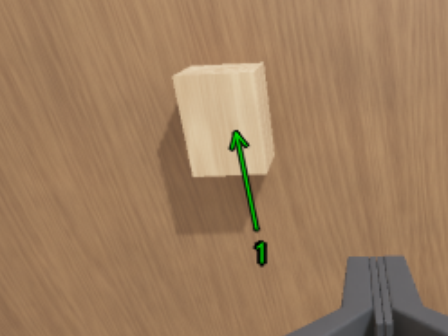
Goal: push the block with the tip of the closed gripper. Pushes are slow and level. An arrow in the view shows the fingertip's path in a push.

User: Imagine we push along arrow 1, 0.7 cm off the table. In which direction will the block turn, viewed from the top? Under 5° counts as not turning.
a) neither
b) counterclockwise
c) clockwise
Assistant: a
